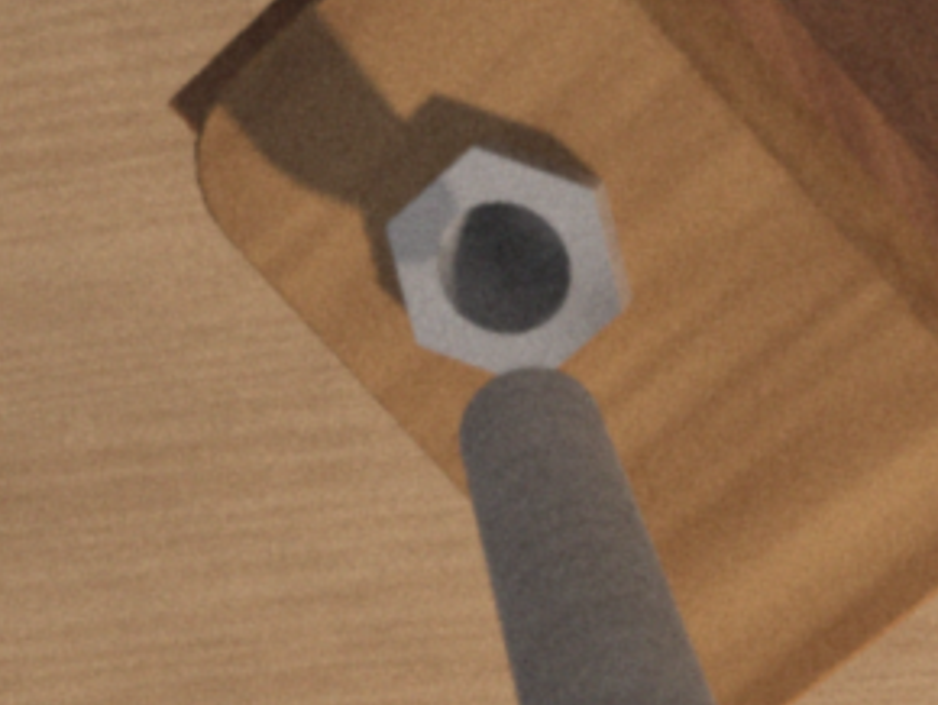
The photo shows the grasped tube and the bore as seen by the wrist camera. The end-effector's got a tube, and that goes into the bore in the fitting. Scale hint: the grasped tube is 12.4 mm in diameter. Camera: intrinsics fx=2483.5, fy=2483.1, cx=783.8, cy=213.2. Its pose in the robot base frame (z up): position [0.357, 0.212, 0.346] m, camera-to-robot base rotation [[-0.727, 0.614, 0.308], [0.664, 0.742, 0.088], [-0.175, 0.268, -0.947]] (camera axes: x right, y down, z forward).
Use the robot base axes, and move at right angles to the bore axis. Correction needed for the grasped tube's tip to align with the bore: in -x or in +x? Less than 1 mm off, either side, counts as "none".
-x

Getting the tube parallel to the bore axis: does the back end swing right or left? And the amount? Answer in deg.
22° left

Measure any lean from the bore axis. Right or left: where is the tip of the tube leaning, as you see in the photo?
left

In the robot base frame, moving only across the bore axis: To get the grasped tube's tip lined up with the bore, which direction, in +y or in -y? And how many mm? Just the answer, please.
12 mm -y

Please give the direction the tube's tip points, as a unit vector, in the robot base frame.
[0.27, -0.25, -0.93]

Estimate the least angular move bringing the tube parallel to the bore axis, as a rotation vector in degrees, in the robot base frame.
[15, 16, 0]

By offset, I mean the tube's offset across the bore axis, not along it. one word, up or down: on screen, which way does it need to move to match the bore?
up

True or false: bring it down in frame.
False

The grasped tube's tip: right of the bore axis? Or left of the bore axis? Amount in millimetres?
7 mm right

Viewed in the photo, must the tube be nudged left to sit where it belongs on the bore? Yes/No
Yes
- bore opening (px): (503, 268)
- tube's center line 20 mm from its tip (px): (559, 525)
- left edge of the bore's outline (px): (436, 265)
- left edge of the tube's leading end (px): (458, 440)
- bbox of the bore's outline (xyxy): [437, 201, 570, 334]
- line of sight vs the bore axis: 24°
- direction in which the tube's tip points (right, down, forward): [-0.21, -0.27, 0.94]

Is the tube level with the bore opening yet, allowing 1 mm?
no
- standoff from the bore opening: 15 mm
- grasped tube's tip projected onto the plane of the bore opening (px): (576, 375)
